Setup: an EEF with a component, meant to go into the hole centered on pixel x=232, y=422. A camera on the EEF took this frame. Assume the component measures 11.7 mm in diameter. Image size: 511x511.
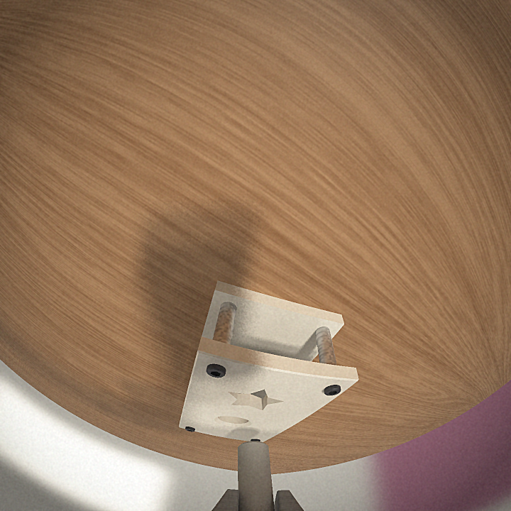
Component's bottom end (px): [253, 445]
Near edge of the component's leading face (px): [253, 440]
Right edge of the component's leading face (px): [265, 445]
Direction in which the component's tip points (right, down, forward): [-0.04, -0.35, 0.94]
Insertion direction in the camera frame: [0.06, -0.53, 0.85]
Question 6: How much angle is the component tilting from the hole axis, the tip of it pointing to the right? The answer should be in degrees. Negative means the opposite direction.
-5
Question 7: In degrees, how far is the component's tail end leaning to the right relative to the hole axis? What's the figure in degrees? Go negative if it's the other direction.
5
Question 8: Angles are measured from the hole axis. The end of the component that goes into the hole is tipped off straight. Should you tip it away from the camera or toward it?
toward
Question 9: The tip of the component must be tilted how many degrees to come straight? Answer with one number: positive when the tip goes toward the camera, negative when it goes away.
+12°
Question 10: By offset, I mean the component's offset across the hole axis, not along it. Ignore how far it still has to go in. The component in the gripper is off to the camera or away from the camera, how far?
Away from the camera, 4 mm.
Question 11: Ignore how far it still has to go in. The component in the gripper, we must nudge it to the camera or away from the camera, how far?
To the camera, 4 mm.
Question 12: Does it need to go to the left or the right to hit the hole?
left
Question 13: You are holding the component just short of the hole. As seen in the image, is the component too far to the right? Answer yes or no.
Yes
